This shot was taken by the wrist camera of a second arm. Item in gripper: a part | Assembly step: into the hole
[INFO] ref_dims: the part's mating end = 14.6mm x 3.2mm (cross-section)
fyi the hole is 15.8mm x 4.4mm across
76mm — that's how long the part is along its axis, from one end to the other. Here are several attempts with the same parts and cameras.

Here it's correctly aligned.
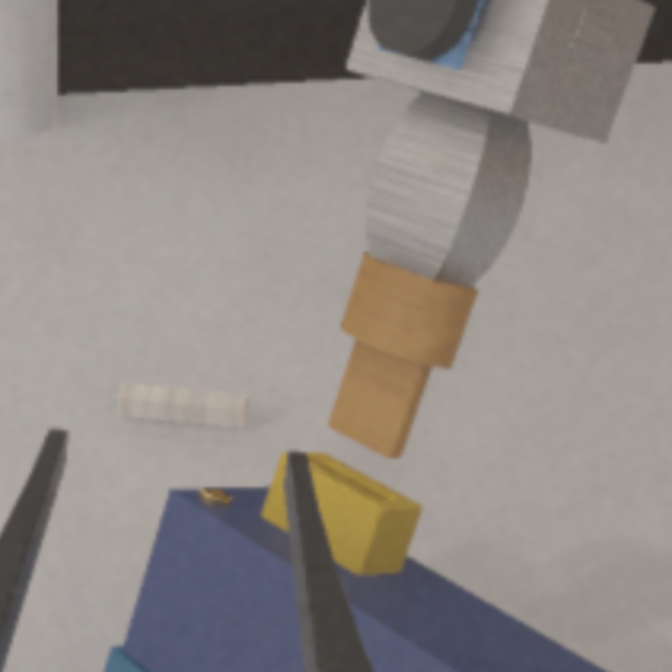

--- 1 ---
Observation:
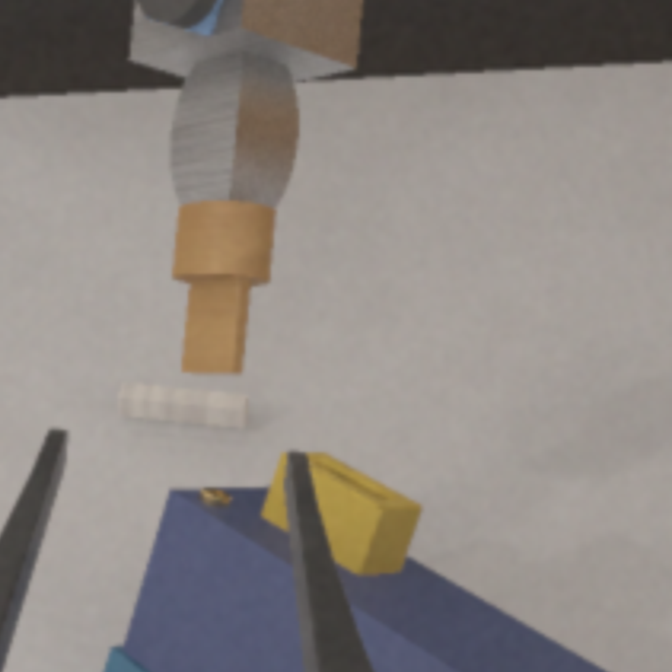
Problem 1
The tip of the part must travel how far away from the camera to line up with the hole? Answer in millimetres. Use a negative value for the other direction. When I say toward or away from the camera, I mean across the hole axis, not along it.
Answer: -18

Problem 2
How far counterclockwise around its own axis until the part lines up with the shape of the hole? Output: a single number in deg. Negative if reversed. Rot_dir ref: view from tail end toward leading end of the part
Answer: 7

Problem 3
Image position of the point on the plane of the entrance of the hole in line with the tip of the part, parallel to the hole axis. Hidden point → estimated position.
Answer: (201, 403)

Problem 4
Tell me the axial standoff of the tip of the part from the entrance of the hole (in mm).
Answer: 6 mm

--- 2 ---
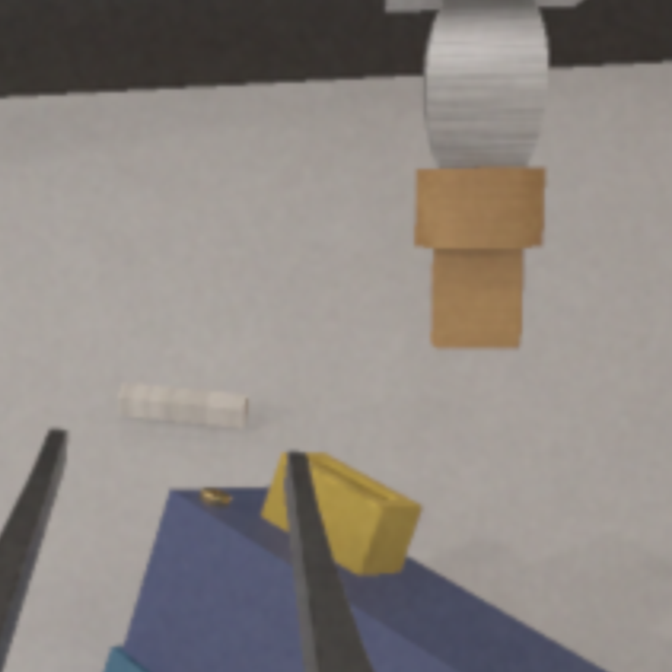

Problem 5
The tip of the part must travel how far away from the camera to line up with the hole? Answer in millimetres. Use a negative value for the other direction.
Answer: -11

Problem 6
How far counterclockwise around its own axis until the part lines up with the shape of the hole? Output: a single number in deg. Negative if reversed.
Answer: -39

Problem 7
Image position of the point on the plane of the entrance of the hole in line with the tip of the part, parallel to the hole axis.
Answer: (426, 485)

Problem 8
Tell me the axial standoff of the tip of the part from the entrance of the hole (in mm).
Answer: 25 mm

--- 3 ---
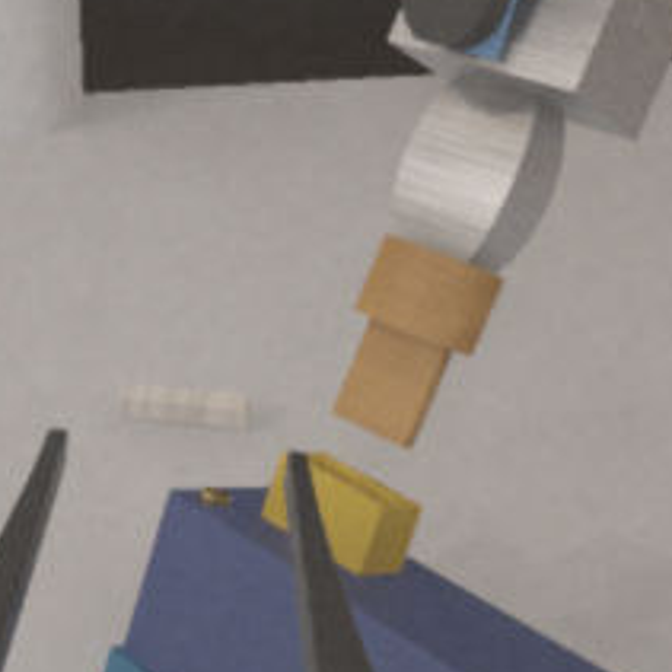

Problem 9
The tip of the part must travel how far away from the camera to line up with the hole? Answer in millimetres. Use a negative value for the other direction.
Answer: 8

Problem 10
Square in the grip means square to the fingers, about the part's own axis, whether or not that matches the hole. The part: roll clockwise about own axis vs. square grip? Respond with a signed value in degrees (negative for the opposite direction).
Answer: -7

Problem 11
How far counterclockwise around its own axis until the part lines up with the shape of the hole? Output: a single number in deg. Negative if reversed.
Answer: -7

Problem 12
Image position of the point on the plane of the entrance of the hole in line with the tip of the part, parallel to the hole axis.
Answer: (350, 491)

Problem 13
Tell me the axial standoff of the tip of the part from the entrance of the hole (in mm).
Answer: 10 mm

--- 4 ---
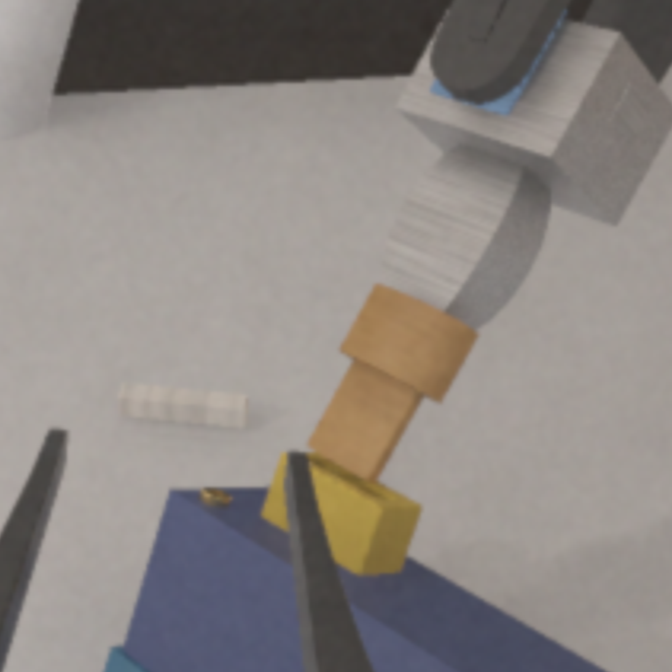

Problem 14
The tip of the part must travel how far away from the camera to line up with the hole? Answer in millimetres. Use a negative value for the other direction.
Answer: -2

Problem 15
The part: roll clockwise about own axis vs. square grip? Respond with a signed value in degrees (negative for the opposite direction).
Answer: 0

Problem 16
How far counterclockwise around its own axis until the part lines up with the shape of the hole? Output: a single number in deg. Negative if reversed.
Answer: 0

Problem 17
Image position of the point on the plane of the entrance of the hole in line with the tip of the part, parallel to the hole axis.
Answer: (337, 470)

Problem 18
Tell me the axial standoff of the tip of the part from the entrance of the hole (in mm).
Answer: 1 mm

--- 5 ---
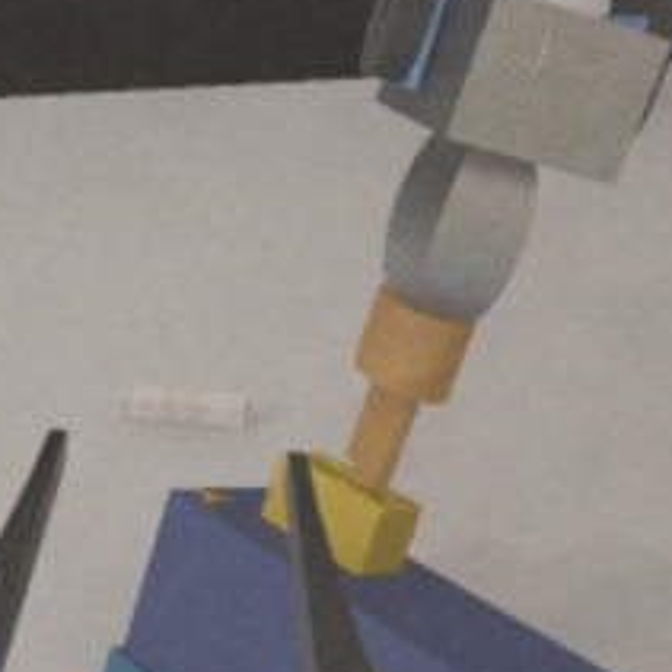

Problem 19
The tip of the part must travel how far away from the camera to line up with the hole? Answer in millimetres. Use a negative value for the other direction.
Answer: 1

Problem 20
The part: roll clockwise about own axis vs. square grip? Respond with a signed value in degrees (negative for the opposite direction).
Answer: -6

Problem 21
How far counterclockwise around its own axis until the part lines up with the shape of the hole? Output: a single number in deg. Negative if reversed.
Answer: 30

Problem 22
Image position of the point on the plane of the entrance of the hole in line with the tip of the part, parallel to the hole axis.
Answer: (361, 483)

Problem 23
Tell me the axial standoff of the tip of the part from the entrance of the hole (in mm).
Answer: 2 mm

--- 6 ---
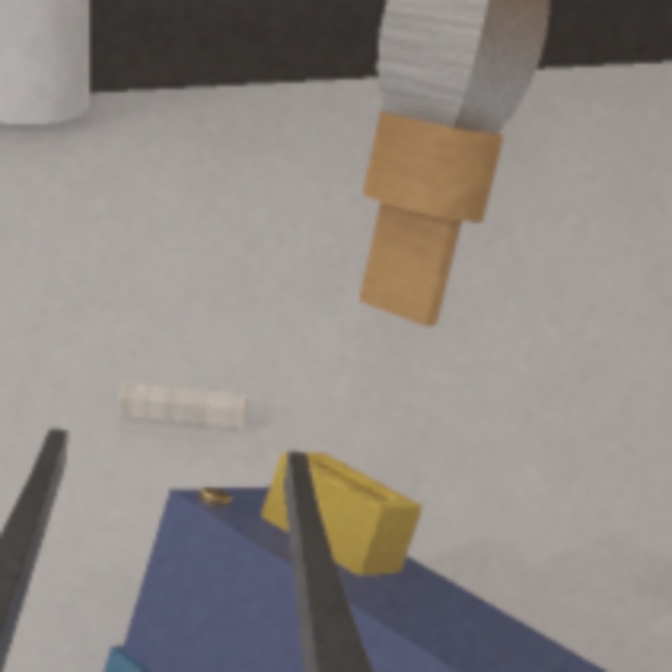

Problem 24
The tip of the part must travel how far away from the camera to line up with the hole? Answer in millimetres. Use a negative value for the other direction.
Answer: 7

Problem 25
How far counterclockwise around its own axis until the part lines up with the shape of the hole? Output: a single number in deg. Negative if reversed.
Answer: 3

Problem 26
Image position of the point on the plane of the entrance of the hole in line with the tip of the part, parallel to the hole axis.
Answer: (339, 485)

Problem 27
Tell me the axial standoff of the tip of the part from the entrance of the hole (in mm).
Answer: 29 mm
